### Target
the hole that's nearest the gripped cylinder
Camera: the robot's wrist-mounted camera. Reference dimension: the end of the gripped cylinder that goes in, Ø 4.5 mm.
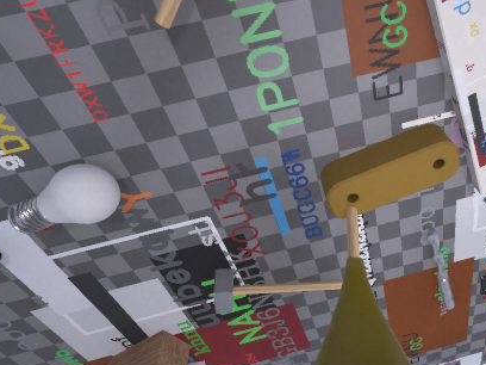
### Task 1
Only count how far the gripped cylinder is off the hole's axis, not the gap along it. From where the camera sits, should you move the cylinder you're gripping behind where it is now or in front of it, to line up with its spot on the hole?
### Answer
In front

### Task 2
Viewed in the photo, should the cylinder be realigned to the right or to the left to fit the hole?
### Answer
Right

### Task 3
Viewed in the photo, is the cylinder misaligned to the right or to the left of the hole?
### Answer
Left

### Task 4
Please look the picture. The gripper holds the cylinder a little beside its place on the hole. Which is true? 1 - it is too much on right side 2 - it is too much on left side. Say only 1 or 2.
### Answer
2

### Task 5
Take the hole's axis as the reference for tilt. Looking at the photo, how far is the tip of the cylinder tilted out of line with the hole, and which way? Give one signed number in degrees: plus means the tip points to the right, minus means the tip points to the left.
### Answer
12°

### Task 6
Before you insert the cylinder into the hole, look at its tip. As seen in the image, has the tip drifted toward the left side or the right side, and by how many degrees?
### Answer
The right side, 12 degrees
